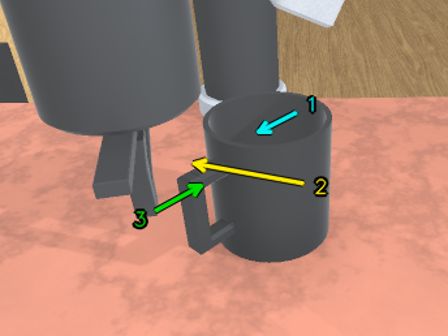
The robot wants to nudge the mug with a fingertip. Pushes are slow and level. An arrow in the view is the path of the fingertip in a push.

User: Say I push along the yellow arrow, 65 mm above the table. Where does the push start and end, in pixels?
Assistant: From (302, 183) to (194, 163)

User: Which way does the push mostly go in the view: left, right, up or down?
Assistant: left

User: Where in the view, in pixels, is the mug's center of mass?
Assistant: (264, 186)

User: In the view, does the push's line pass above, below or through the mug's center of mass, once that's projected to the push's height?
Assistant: Below it

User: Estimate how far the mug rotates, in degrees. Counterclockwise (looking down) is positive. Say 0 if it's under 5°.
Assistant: -38
